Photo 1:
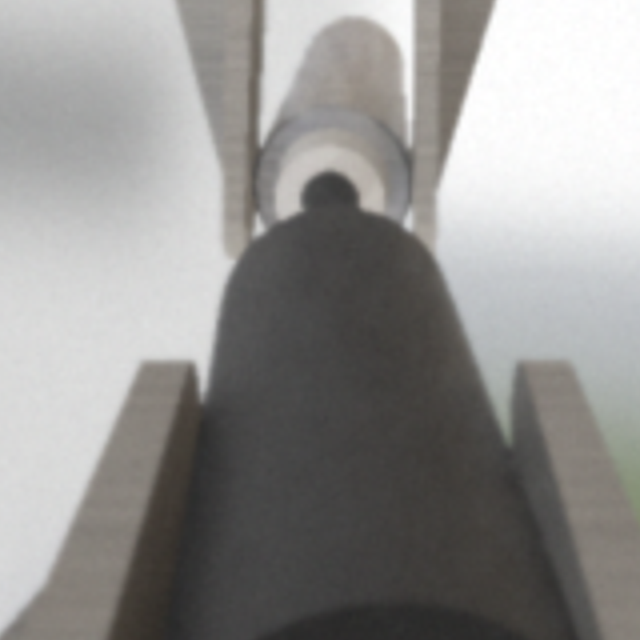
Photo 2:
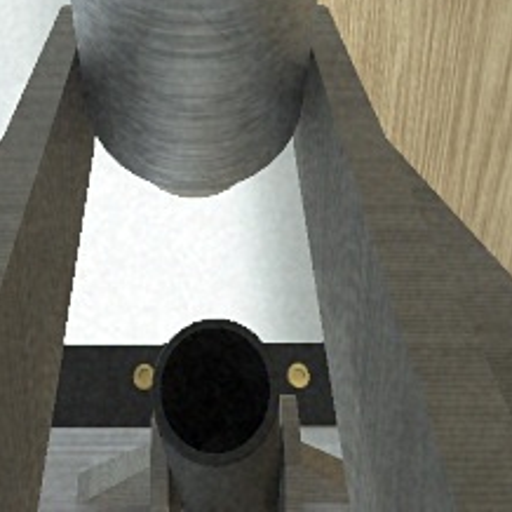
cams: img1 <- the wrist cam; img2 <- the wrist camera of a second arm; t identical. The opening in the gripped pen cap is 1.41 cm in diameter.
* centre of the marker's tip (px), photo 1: (328, 210)
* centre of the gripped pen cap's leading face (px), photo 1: (336, 320)
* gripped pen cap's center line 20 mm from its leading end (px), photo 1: (346, 426)
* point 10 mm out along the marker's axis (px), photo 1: (323, 234)
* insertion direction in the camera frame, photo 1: [0.01, -0.06, 1.00]
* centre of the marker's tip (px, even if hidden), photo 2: (194, 162)
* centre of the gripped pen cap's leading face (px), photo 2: (214, 387)
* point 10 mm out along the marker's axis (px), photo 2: (194, 211)
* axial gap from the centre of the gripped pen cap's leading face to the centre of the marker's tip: 50.6 mm
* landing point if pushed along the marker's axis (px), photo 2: (223, 201)
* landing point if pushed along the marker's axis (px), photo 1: (353, 175)
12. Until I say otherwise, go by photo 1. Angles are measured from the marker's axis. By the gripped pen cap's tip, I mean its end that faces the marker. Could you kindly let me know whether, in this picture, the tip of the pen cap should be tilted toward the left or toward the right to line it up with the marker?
The tip should be tilted toward the right.
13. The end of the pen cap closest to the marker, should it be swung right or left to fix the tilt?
It should be swung right.
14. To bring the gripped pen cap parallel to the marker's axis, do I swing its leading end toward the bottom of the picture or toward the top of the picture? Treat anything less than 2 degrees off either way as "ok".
ok
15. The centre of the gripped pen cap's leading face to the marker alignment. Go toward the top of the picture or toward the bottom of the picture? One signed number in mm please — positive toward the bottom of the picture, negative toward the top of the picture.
3.8
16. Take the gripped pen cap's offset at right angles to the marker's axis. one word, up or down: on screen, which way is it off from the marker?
up
